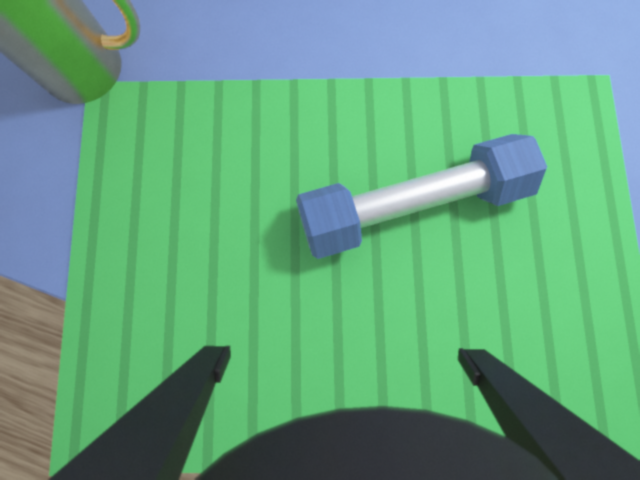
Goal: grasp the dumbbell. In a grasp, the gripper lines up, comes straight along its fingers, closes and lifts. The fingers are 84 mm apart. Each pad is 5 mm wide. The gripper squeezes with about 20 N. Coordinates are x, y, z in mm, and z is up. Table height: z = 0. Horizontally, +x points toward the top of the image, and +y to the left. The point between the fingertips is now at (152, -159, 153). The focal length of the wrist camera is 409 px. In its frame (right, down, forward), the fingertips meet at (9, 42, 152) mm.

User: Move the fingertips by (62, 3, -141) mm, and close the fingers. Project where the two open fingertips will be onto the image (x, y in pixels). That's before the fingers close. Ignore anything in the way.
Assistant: (270, 248) and (384, 250)

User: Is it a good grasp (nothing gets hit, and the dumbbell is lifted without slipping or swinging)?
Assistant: No.
